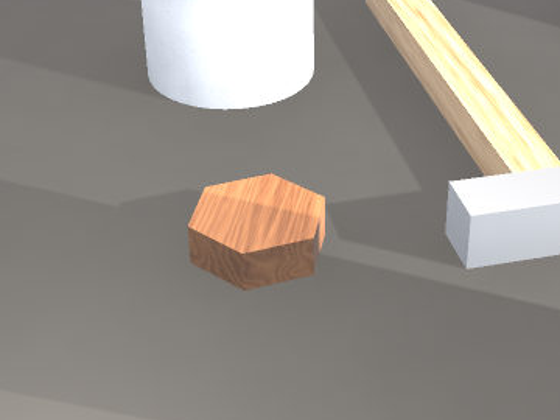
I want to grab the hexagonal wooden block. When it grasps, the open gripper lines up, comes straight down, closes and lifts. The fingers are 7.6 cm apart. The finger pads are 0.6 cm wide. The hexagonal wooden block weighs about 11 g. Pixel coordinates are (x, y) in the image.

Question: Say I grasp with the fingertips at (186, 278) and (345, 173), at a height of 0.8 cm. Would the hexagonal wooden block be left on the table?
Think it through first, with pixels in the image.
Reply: Way in: clear.
The fingers overlap it by 0.6 cm from their tips.
Width at the pads: 3.8 cm
Once gripped, the pads press on it head-on.
Weight: about 11 g
Center of mass: (258, 229), 0.1 cm horizontally from the middle of where it's gripped
The pads can hold that.
Answer: No
